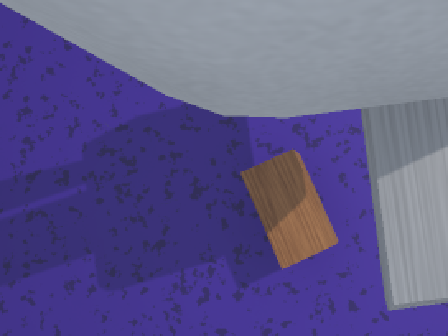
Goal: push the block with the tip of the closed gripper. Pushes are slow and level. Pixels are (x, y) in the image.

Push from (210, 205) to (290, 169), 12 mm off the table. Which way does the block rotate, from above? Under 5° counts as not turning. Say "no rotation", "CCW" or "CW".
CW
